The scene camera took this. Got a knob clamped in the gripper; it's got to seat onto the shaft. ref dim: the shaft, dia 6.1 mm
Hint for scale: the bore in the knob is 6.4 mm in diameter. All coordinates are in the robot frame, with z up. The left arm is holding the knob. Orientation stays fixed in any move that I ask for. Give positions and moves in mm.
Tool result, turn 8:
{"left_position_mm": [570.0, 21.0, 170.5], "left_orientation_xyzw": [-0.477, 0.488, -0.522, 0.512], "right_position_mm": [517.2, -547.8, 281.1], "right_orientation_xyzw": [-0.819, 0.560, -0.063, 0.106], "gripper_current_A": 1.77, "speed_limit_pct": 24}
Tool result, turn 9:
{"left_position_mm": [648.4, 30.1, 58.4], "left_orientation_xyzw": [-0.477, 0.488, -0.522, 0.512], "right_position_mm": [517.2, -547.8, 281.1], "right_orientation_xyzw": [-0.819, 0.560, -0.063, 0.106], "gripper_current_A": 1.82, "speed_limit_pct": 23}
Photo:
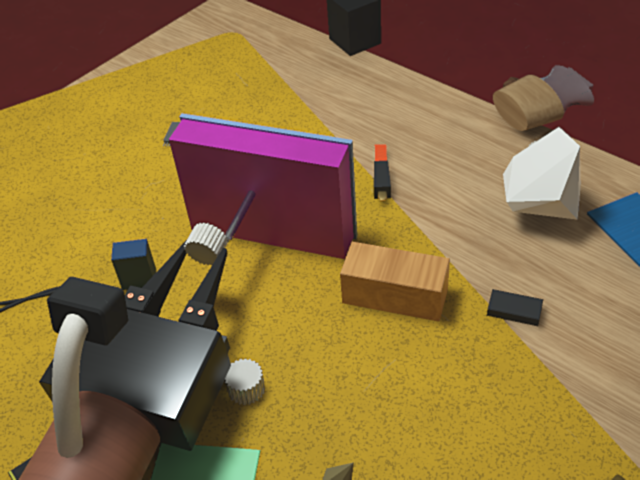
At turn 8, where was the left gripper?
[570.0, 21.0, 170.5]

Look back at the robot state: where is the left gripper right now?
[648.4, 30.1, 58.4]
